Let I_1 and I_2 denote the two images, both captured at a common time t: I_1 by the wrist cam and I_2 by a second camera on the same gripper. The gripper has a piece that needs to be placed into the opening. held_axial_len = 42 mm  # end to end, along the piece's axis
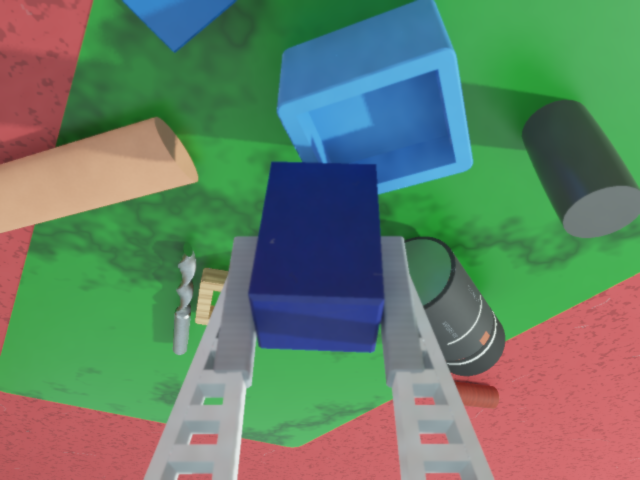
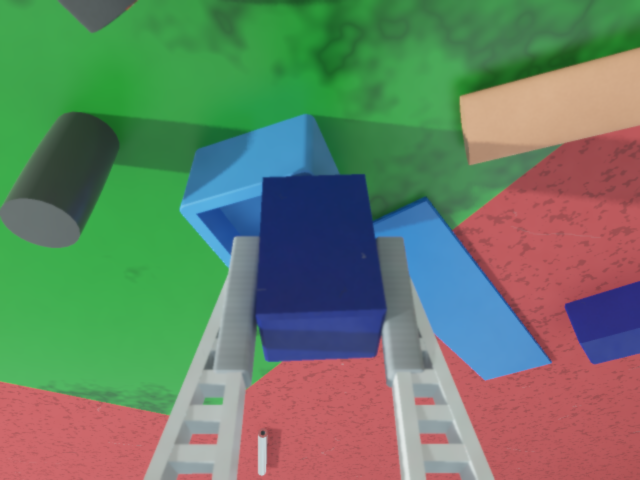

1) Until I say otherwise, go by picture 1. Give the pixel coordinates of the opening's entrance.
(379, 140)
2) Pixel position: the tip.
(323, 191)
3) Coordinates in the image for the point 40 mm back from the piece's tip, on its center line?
(316, 322)
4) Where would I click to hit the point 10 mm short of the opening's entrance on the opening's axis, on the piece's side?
(383, 167)
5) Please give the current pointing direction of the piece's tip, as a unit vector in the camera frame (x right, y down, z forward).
[0.04, -0.75, 0.66]
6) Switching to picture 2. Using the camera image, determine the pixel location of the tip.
(314, 201)
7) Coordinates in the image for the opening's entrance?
(268, 230)
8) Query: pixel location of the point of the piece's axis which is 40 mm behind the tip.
(321, 333)
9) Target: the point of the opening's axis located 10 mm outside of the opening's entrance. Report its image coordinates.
(266, 256)
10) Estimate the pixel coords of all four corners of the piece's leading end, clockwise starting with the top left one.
(266, 177), (360, 174), (356, 222), (272, 225)
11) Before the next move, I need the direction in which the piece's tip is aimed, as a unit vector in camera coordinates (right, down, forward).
[-0.05, -0.77, 0.64]
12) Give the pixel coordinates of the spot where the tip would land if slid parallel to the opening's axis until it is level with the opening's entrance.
(314, 194)
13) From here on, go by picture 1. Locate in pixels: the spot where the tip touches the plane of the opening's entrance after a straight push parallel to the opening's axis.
(323, 184)
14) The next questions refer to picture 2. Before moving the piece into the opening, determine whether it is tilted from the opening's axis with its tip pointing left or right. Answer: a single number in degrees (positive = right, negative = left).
-3
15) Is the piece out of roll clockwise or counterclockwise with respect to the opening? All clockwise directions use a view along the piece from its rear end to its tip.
Clockwise
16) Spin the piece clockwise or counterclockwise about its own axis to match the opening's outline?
Counterclockwise
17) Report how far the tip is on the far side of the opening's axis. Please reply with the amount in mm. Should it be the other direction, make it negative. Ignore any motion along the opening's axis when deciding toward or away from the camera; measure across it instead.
-15.6
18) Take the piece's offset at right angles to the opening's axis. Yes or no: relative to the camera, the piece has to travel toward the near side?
No
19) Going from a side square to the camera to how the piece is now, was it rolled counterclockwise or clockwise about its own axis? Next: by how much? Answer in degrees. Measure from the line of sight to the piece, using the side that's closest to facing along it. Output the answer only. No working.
Clockwise, 2°
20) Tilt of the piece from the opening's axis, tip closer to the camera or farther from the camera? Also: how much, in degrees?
Closer, 1°
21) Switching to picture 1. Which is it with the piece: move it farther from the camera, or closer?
Move it closer to the camera, 13.0 mm.
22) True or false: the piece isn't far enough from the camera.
False
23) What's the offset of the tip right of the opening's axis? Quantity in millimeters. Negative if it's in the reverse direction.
-15.1
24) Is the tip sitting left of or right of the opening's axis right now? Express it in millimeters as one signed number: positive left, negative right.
15.1
